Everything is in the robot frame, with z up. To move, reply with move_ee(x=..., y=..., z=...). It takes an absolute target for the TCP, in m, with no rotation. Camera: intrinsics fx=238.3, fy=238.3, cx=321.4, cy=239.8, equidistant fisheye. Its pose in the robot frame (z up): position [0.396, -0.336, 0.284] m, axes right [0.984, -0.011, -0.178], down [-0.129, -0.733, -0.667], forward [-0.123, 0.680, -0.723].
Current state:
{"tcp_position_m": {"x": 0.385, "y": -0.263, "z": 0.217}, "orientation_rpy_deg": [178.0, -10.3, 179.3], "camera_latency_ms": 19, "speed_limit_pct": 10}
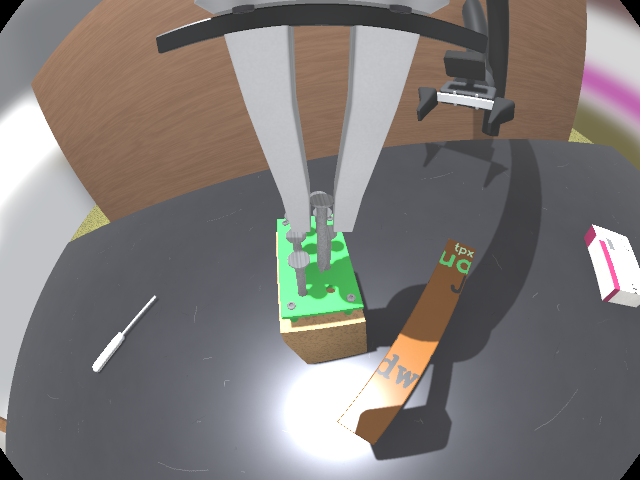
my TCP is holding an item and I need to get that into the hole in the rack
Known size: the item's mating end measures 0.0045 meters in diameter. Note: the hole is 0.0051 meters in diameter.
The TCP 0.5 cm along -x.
move_ee(x=0.380, y=-0.263, z=0.217)
